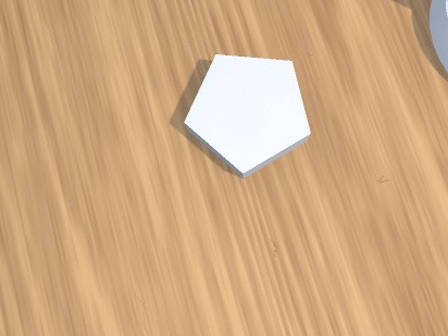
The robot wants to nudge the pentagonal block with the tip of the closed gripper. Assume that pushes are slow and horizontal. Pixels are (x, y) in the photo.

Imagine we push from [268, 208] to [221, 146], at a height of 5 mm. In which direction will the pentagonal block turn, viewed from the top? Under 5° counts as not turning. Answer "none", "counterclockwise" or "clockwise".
clockwise
